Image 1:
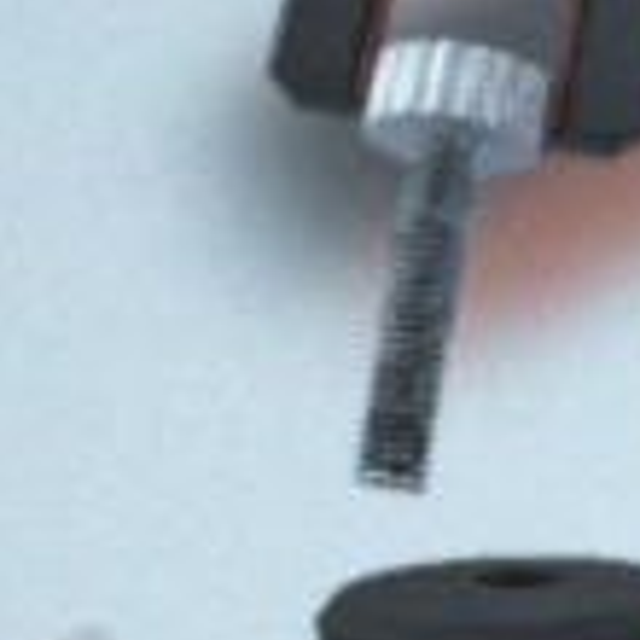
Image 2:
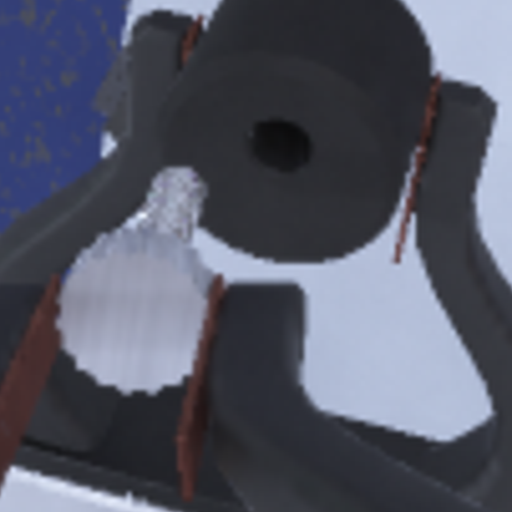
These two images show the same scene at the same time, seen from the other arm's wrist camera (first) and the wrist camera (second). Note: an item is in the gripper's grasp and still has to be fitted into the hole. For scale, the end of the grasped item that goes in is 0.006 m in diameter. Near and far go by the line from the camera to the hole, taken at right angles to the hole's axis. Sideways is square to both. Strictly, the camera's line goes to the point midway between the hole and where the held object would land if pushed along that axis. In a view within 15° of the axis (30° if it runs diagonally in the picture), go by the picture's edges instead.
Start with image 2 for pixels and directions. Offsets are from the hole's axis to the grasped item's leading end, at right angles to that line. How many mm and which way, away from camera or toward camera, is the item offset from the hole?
5.4 mm away from the camera.
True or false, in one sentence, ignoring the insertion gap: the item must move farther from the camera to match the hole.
False, it must not move farther from the camera.
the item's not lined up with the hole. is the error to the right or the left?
to the left
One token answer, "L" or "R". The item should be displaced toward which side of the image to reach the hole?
R
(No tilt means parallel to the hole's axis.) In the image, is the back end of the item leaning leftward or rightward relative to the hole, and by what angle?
Rightward, 3°
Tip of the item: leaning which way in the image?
Left
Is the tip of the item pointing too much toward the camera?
No
